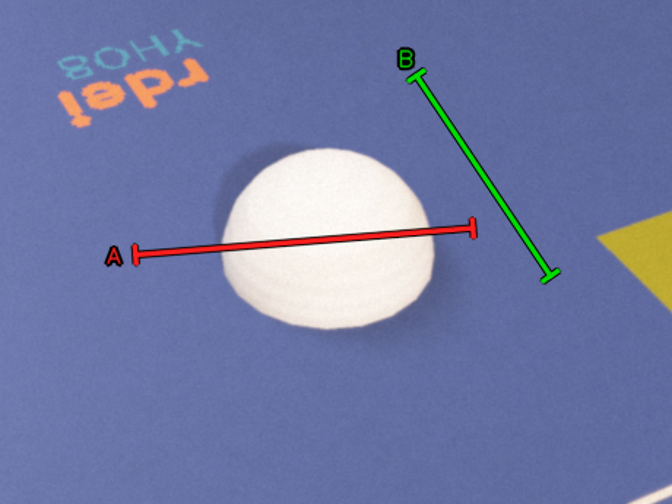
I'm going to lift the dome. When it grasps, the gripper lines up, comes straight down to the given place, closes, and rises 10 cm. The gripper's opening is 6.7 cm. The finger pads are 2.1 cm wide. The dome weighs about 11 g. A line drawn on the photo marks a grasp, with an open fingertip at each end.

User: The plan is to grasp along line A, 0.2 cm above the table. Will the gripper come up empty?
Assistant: No
